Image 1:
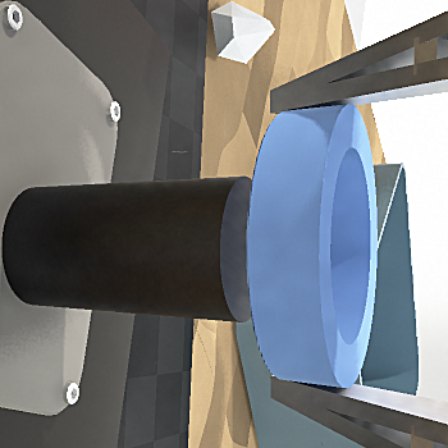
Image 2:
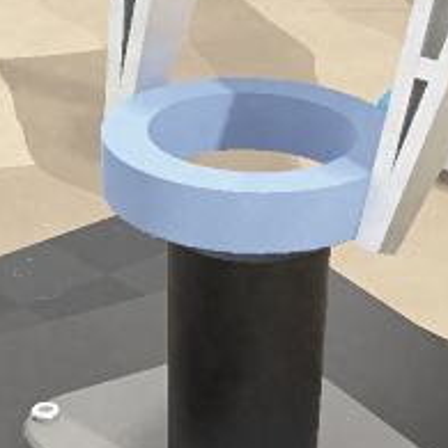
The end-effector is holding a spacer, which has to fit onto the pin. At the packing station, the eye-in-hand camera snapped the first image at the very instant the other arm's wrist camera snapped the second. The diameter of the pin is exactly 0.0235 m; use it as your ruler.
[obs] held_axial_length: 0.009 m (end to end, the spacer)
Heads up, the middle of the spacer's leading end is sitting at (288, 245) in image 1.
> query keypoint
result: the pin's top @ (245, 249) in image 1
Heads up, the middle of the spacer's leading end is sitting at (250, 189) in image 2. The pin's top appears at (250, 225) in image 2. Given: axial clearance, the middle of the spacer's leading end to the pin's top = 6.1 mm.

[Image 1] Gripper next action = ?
It's lined up and straight, so slide it straight on.
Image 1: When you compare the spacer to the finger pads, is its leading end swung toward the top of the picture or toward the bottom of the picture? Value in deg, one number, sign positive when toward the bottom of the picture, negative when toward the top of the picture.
0
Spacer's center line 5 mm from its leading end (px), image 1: (324, 245)
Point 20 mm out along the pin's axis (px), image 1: (393, 251)
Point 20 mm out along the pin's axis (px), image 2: (254, 90)
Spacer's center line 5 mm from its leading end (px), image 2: (251, 156)
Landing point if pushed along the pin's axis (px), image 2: (249, 229)
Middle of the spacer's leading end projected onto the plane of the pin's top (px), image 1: (247, 245)
